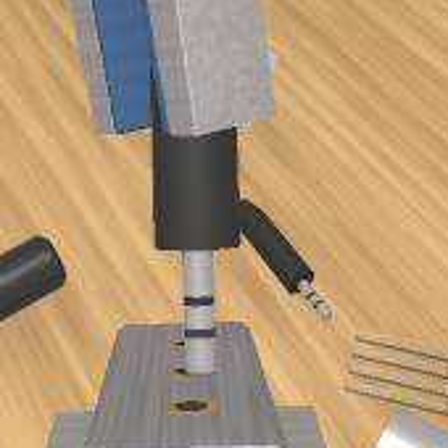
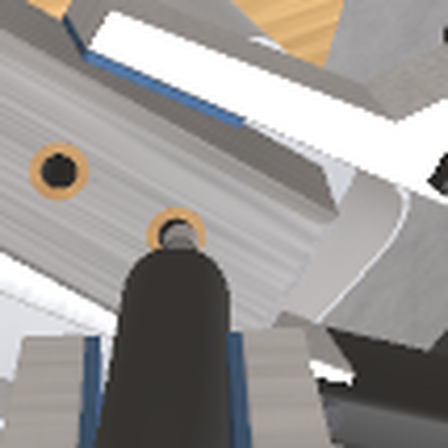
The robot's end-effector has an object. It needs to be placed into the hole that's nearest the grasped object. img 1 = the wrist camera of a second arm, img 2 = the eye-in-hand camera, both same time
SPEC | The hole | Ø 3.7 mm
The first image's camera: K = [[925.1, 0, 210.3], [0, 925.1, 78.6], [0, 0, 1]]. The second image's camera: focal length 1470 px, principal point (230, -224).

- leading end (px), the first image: (201, 374)
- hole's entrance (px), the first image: (191, 406)
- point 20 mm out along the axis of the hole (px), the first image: (188, 224)
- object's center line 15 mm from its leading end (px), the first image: (197, 237)
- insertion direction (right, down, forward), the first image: [0.02, 1.00, -0.04]
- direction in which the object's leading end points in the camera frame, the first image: [0.03, 1.00, -0.09]
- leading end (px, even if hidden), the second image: (181, 238)
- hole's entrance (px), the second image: (176, 235)
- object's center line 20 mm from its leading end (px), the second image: (173, 327)
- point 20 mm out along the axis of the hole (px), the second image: (179, 325)
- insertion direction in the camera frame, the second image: [-0.05, -0.09, 0.99]
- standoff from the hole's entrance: 3.4 mm
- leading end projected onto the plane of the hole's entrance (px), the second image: (181, 225)
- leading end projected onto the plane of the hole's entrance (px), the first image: (201, 405)
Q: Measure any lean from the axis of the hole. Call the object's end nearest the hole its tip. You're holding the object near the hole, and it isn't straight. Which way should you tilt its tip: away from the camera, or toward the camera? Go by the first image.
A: away
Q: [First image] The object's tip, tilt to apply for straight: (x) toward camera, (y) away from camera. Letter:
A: y
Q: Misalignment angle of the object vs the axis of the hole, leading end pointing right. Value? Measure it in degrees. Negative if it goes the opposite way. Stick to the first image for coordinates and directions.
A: 0.6
